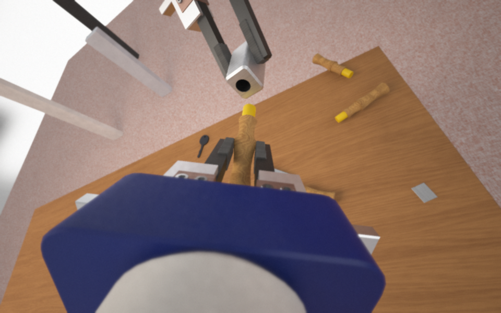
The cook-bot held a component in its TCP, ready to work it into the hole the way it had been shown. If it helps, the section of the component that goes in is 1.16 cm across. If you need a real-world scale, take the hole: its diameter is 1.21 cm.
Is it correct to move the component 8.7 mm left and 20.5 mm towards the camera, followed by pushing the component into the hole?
Yes. It's already straight, so go ahead.
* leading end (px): (249, 108)
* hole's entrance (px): (243, 85)
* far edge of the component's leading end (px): (248, 112)
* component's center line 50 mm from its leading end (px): (243, 154)
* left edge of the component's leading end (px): (243, 107)
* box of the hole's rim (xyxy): [235, 79, 250, 91]
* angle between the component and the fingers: 38.0 degrees
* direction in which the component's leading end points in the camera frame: [0.09, -0.87, 0.49]
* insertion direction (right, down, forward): [0.10, -0.85, 0.52]
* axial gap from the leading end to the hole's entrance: 3.0 mm
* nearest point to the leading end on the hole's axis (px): (242, 88)
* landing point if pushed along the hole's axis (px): (249, 105)
